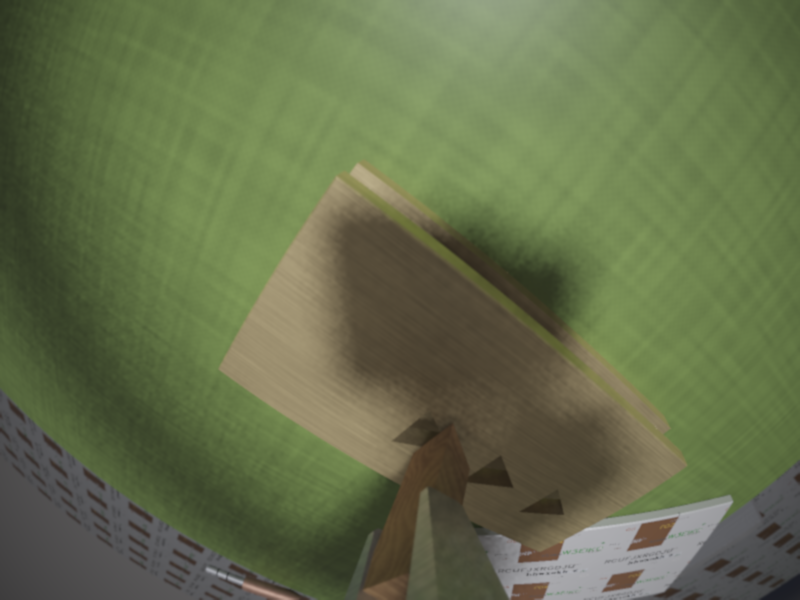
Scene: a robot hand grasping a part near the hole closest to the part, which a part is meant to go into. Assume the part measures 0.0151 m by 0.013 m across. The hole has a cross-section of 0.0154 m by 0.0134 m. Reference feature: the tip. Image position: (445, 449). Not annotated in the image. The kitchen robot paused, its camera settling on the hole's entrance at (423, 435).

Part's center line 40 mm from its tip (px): (403, 584)
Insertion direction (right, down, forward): [0.13, -0.46, 0.88]
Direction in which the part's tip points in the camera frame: [0.25, -0.33, 0.91]
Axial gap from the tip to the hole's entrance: 2 mm
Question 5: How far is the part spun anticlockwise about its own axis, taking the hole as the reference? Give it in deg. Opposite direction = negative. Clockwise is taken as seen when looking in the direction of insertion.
-1
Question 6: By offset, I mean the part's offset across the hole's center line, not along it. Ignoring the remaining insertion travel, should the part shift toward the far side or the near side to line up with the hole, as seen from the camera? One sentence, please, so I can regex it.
It should shift toward the near side.
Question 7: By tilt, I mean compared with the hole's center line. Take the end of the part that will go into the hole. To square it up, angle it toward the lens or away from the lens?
Toward the lens
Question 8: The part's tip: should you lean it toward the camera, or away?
toward
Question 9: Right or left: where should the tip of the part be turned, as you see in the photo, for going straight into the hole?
left
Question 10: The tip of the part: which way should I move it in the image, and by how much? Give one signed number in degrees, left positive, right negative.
7°
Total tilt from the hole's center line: 10 deg
